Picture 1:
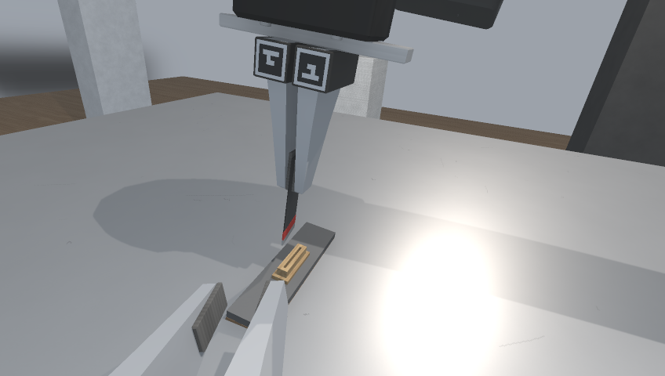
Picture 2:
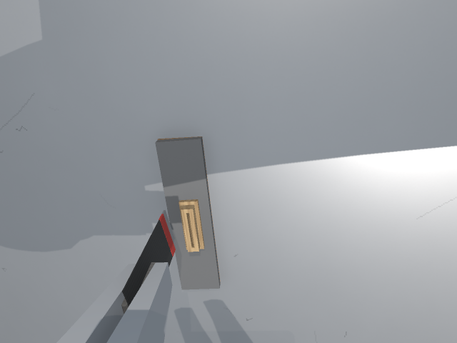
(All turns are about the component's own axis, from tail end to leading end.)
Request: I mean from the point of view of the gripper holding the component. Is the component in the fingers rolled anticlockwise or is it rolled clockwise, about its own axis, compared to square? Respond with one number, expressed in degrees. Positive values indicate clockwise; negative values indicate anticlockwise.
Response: -8
